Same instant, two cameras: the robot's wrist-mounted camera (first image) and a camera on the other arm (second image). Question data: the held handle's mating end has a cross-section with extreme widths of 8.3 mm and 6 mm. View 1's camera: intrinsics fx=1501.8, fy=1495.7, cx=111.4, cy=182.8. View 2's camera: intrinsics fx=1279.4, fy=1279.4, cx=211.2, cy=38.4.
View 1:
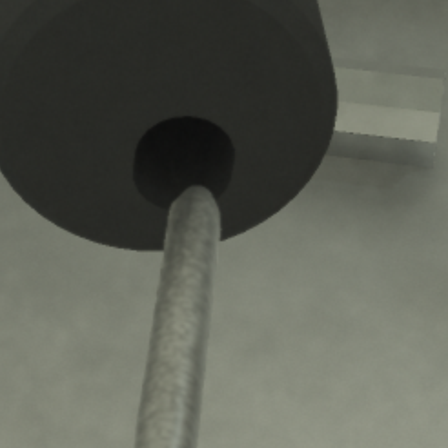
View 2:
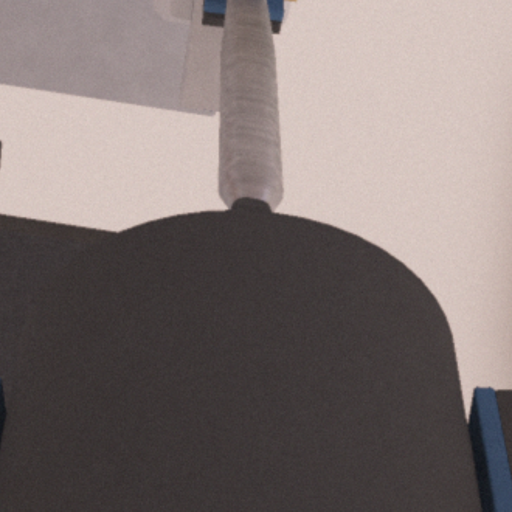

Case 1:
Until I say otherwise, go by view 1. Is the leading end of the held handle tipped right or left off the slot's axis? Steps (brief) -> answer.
Leading end at [197, 202]
30 mm back along its center line: [176, 366]
If it were straight, that would be at [212, 368]
The difference has a component of 36.3 px left
At about 9.36 px/mm, that's 36.3 / 9.36 = 3.9 mm
Its tail end leans asin(3.9 / 30) = 7° that way, so its leading end points right
Answer: right
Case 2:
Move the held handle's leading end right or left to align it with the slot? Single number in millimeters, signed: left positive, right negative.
1.4
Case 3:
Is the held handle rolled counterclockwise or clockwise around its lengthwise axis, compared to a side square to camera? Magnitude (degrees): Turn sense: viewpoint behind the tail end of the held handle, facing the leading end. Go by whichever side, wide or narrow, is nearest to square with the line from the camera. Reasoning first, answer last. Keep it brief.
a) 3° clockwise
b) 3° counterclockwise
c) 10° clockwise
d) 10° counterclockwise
Across its leading end, its midline runs from [183, 202] to [212, 201]
Square to the camera, that would run from [183, 200] to [212, 203]
So it's rolled about 10° counterclockwise
Answer: d
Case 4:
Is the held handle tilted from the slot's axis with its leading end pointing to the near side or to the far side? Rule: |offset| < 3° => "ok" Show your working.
Leading end at [197, 202]
30 mm back along its center line: [176, 366]
If it were straight, that would be at [212, 368]
The difference has a component of 3.2 px to the near side
At about 6.87 px/mm, that's 3.2 / 6.87 = 0.5 mm
Its tail end leans asin(0.5 / 30) = 1° that way, so its leading end points to the far side
Answer: ok
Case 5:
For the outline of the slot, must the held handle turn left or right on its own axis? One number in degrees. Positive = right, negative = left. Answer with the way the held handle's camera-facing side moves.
13
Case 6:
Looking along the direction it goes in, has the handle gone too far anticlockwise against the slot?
Yes
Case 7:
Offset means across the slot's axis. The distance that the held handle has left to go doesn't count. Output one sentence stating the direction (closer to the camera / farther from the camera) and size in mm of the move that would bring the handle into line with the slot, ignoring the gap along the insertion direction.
Move it 7.8 mm farther from the camera.
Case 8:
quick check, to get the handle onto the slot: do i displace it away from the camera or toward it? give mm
away from the camera, 7.8 mm
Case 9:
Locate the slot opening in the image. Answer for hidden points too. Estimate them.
[183, 164]
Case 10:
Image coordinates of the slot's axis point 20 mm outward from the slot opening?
[190, 256]
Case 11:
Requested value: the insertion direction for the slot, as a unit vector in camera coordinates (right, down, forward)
[-0.01, -0.59, 0.81]
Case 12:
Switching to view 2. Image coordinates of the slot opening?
[179, 326]
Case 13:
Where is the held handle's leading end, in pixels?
[251, 210]
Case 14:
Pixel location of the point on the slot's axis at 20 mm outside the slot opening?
[186, 203]
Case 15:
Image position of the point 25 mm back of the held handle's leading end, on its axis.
[249, 105]
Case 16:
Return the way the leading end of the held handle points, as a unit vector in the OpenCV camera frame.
[-0.02, 0.47, -0.88]
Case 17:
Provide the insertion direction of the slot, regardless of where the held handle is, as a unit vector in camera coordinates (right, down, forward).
[-0.03, 0.58, -0.82]
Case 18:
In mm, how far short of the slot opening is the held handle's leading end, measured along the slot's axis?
19.2 mm
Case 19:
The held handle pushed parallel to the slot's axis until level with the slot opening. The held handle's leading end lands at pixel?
[250, 329]
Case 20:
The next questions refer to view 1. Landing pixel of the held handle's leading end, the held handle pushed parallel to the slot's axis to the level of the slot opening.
[190, 116]
